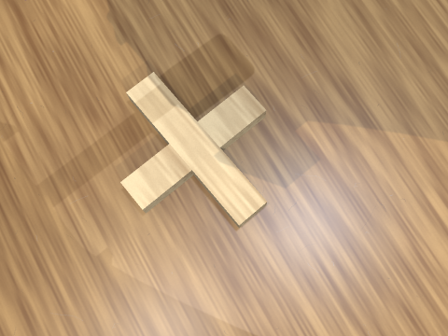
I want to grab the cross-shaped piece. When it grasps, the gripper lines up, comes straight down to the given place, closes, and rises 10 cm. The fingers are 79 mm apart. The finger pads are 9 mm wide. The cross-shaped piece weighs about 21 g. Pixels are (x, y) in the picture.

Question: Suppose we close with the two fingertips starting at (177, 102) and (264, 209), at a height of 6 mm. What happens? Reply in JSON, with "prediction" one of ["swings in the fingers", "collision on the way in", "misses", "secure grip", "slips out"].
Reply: {"prediction": "collision on the way in"}
